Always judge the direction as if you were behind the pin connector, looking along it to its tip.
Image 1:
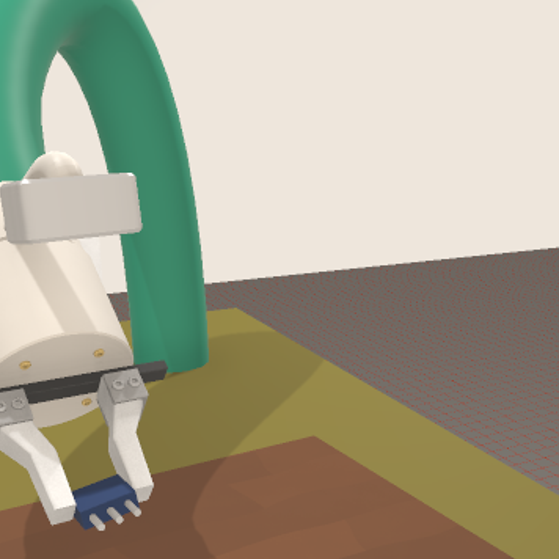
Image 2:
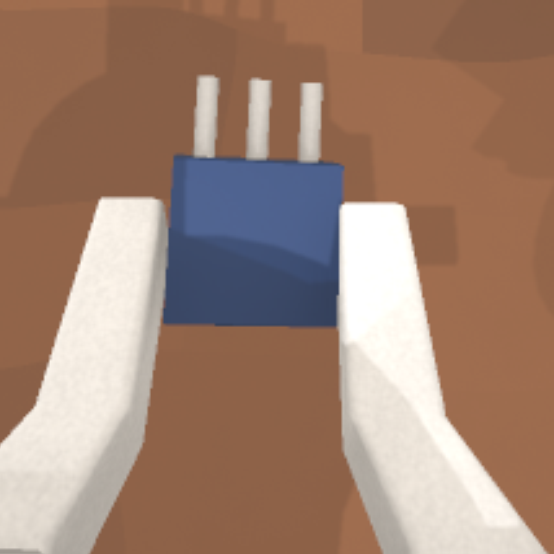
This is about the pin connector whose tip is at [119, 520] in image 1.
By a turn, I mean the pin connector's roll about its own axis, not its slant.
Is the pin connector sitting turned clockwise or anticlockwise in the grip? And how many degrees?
Clockwise, 9°
